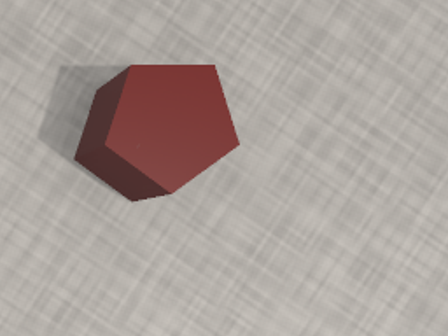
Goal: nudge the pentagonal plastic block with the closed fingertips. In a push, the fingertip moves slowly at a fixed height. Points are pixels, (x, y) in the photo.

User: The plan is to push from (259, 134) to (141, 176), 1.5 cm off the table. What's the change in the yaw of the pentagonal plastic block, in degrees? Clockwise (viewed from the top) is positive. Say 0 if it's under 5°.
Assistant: 60
